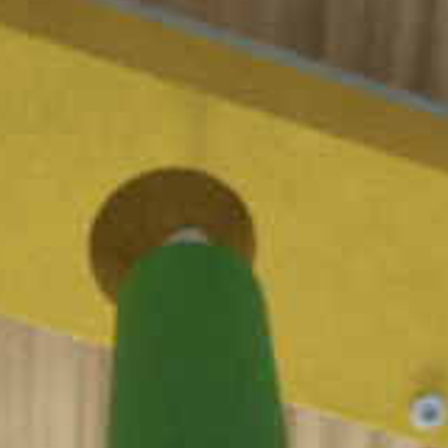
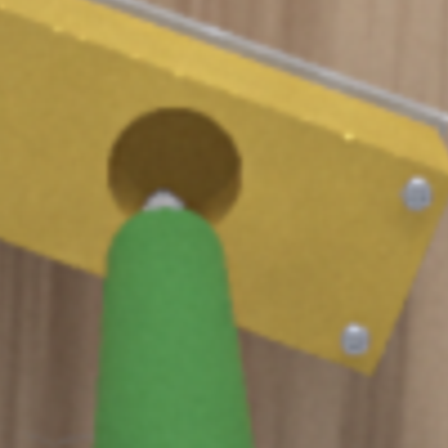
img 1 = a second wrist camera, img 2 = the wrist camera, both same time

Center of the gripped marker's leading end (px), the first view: [187, 228]
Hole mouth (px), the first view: [172, 247]
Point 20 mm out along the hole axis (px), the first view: [184, 301]
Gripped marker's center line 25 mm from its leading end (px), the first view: [189, 288]
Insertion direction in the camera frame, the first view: [-0.05, -0.31, 0.95]
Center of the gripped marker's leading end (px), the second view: [162, 194]
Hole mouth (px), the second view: [174, 173]
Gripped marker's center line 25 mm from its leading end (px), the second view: [164, 244]
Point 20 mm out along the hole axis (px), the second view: [167, 205]
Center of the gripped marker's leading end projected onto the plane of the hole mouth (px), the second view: [163, 192]
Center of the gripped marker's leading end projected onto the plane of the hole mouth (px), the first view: [186, 224]
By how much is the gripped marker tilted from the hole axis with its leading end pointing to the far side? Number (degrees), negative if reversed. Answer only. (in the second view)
-1.4
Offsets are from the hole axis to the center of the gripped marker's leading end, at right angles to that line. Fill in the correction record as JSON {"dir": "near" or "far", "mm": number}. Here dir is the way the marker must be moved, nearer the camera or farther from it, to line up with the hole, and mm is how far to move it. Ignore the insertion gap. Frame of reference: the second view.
{"dir": "near", "mm": 3.7}
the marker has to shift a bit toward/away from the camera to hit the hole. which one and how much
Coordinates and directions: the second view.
toward, 3.7 mm
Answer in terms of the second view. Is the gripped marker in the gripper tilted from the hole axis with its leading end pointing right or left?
Left
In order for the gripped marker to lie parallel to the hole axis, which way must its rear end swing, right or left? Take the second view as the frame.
Left
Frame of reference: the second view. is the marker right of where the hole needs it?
no
